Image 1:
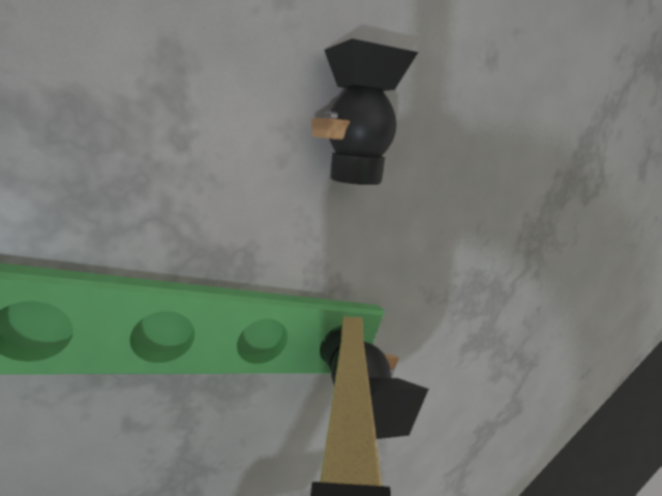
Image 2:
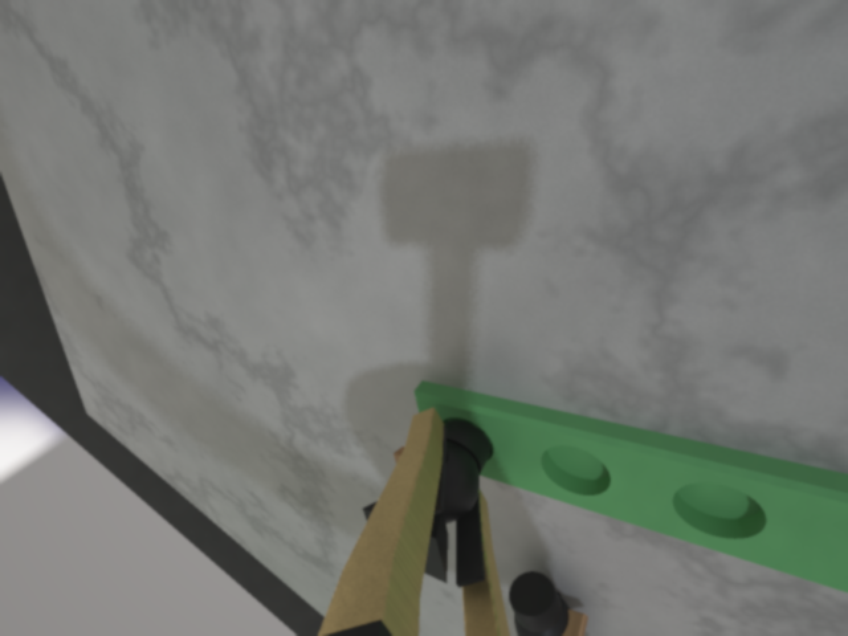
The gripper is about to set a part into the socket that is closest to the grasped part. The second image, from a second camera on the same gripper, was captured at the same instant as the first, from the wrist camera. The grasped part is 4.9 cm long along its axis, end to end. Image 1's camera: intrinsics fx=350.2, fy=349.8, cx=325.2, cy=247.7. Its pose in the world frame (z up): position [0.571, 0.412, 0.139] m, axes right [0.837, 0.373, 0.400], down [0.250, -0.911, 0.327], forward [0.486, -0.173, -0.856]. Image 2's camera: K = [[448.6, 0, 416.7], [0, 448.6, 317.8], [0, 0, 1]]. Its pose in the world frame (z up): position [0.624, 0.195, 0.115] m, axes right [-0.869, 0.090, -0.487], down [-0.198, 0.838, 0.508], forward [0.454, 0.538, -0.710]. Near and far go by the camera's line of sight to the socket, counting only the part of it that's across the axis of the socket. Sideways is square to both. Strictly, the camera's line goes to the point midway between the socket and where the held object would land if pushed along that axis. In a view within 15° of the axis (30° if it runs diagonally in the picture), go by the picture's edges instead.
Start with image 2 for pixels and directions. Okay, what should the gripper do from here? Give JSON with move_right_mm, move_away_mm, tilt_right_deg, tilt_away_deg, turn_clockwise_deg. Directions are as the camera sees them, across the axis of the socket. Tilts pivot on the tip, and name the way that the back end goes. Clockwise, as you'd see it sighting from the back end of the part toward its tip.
{"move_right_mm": 0.0, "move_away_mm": 0.4, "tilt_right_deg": 0, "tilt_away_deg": 0, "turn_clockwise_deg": 0}

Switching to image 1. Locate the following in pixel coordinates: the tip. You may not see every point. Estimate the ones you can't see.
(340, 345)

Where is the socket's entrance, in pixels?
(340, 345)

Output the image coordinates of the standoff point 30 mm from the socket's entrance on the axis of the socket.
(369, 382)

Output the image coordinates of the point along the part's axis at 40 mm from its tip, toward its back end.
(381, 398)

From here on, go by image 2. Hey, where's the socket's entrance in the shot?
(465, 440)

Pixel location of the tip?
(465, 440)

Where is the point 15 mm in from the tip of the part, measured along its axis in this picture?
(449, 467)

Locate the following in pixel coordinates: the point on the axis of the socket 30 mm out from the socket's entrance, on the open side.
(431, 498)

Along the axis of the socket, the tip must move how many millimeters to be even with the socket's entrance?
0 mm

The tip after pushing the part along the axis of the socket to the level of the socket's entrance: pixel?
(466, 439)

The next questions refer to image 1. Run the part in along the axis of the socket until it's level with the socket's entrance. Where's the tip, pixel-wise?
(340, 345)

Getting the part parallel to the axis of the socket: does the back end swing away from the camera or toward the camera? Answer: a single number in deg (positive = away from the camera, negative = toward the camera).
0

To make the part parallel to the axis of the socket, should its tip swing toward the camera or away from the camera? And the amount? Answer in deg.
0°

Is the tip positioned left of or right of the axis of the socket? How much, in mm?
0 mm

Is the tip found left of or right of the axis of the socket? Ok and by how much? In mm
0 mm
